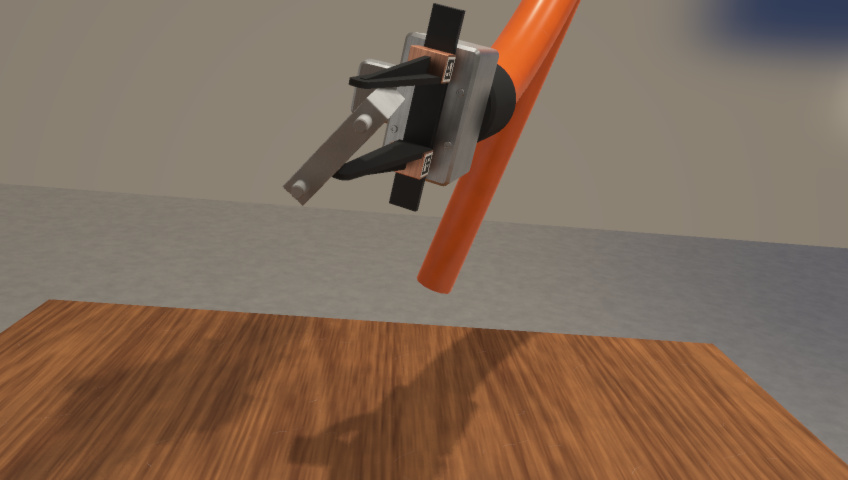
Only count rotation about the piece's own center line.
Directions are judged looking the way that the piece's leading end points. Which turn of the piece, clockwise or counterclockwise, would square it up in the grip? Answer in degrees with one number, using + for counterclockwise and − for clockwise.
-31.9
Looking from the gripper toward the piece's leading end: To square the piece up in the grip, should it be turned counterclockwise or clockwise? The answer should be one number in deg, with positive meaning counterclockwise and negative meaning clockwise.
-31.9
